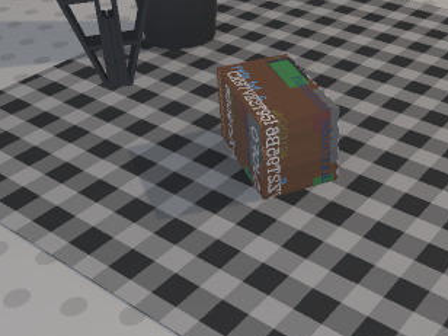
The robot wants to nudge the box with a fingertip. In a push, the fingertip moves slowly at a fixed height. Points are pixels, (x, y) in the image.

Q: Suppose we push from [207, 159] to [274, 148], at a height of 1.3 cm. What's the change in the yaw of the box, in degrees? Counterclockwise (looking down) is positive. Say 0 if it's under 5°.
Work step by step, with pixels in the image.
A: In the image, it goes mostly right.
The center of mass is at [275, 122]. Projected to the push's height, it's at [276, 133].
The push's line passes below the center of mass.
Pushing right, below the center of mass, turns it counterclockwise.
Answer: 28
